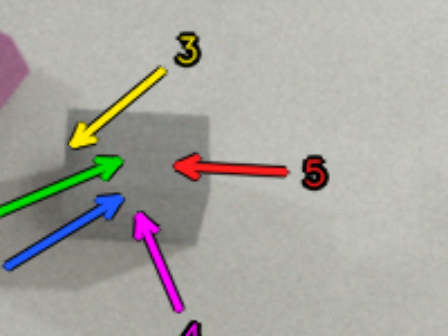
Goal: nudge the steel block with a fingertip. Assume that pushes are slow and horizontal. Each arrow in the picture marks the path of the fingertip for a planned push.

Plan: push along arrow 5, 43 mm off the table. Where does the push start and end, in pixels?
From (284, 171) to (178, 166)

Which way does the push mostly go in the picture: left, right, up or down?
left

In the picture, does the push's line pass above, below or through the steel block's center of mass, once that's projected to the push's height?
Through it

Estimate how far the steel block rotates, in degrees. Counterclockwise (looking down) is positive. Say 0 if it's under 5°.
0
